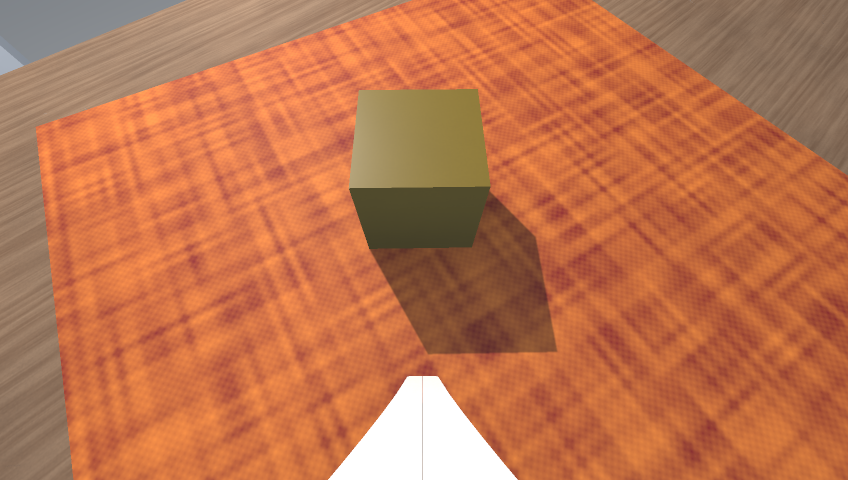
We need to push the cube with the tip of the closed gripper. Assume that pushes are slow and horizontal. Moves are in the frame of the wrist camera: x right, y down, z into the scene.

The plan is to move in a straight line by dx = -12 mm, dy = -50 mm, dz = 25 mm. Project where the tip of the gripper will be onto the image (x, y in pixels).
(392, 227)

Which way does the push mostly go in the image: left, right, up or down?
up

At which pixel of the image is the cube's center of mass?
(419, 174)

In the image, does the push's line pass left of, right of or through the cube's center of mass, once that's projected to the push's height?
Left of it

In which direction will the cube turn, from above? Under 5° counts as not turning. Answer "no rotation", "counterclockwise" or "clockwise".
clockwise
